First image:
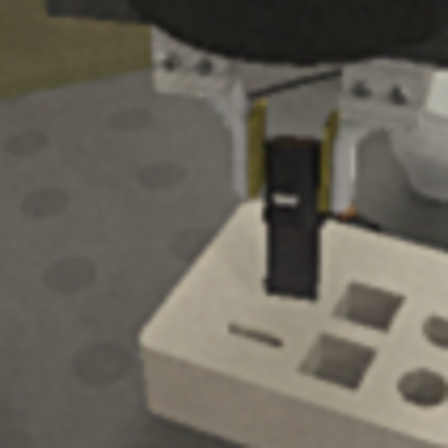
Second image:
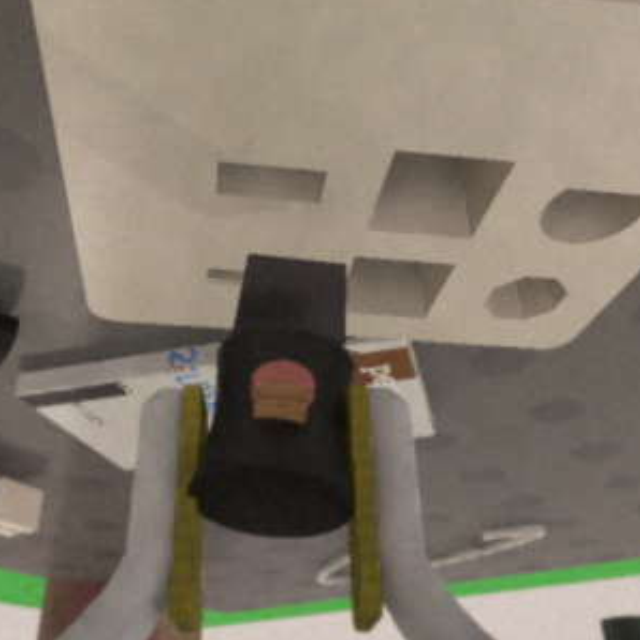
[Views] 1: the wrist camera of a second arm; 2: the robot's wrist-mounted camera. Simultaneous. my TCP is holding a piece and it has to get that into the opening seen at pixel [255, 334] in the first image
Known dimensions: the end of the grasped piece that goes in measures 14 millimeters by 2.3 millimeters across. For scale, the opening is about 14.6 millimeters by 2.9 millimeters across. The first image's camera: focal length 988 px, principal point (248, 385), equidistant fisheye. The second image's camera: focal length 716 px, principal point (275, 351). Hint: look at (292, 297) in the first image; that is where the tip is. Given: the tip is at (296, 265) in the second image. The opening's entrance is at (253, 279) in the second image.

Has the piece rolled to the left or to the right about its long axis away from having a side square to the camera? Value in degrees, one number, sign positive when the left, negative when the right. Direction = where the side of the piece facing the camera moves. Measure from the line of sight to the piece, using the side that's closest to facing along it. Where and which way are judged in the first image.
18
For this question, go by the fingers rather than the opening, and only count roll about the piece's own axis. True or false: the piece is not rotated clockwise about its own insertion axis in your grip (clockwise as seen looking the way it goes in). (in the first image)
False
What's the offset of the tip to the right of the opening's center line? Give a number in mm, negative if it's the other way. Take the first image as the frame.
9.3
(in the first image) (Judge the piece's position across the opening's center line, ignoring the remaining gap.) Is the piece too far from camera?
Yes
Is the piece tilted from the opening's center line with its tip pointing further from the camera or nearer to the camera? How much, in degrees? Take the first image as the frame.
Nearer, 19°
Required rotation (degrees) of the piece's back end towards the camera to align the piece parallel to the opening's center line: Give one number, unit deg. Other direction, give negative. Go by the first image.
19
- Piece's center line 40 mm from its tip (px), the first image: (295, 145)
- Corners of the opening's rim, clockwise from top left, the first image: (231, 322), (284, 339), (279, 346), (226, 329)
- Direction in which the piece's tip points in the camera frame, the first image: [0.00, 0.88, 0.47]
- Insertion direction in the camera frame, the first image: [0.01, 0.69, 0.73]
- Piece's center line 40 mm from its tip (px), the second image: (270, 497)
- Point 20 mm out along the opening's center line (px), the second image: (251, 393)
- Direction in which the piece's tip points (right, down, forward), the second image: [0.09, -0.67, 0.73]
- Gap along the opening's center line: 5.1 mm
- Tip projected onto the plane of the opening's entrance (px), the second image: (296, 236)
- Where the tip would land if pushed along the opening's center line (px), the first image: (291, 311)
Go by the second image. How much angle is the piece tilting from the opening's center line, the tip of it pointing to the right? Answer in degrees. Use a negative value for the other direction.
5
